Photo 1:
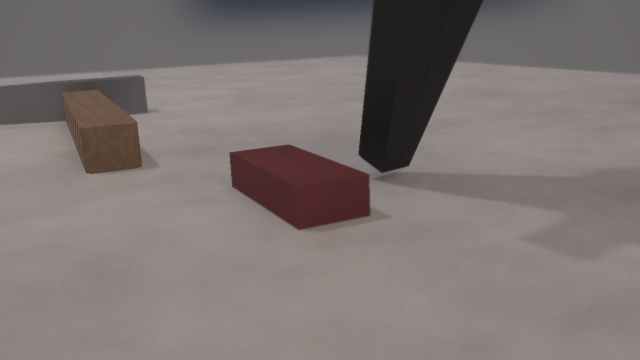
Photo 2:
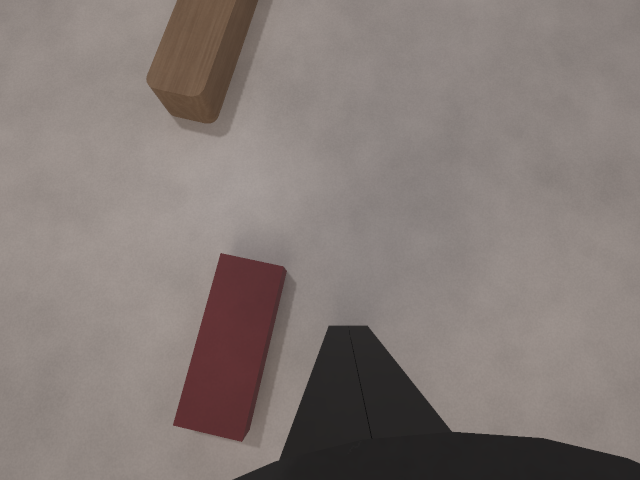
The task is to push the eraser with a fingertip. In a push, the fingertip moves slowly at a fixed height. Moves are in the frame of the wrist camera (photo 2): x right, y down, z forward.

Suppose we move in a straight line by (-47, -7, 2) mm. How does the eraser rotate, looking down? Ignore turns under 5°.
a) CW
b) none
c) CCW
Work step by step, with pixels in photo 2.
The push goes from (347, 341) to (223, 322).
In photo 2, it goes mostly left.
The center of mass is at (235, 341).
The push's line passes above the center of mass.
Pushing left, above the center of mass, turns it counterclockwise.
Answer: c

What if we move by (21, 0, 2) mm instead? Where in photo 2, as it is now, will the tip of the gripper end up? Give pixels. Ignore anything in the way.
(403, 340)

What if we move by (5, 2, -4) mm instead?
(363, 350)
